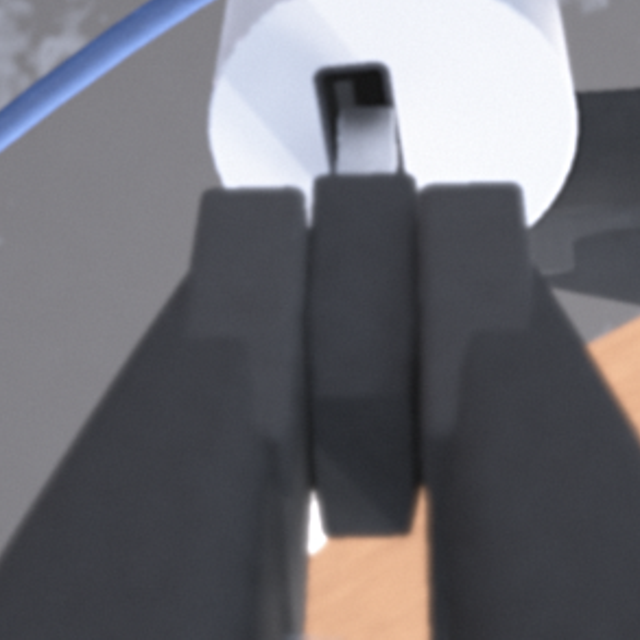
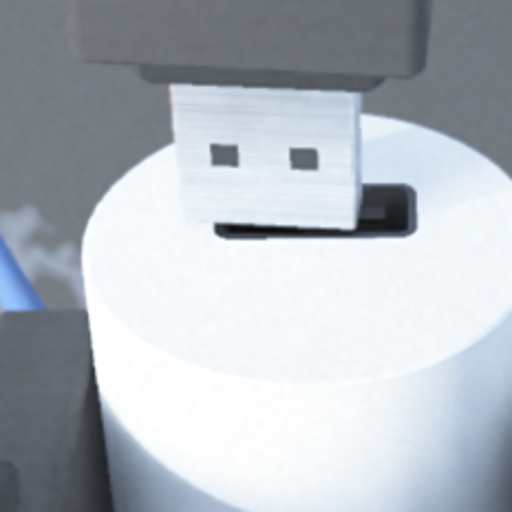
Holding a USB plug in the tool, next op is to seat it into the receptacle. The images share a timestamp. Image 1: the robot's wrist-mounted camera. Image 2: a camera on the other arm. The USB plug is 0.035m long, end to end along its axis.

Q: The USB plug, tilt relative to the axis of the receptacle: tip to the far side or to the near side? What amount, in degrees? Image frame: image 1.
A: 0 degrees
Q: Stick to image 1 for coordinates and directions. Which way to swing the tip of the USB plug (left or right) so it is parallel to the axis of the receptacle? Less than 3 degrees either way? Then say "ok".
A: ok
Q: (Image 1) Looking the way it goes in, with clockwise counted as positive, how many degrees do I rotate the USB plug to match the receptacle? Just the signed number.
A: -6
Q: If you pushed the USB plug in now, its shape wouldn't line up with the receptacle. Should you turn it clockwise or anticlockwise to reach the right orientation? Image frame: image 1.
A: Turn it anticlockwise.
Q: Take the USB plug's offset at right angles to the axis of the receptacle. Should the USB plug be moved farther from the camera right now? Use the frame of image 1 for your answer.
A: No
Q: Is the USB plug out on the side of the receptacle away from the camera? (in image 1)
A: Yes
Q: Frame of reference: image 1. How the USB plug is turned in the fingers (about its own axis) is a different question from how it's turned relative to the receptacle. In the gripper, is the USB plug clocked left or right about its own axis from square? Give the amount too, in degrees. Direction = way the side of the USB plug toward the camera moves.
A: 0 degrees
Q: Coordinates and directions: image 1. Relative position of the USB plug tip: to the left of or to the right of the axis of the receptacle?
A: right
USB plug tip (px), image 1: (369, 165)
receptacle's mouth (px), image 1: (361, 133)
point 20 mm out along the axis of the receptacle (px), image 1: (357, 284)
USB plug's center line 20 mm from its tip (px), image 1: (366, 319)
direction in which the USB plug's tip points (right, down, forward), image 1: [-0.01, -0.48, 0.87]
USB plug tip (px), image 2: (272, 207)
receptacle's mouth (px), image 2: (315, 211)
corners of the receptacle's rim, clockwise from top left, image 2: (226, 190), (407, 188), (409, 232), (221, 234)
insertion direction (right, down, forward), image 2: [0.02, 0.84, 0.54]
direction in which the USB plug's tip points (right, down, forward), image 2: [0.02, 0.84, 0.54]
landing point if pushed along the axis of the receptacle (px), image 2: (273, 214)
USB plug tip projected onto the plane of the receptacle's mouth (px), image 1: (370, 162)
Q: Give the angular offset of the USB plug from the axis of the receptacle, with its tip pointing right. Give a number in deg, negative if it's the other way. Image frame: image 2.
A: 0
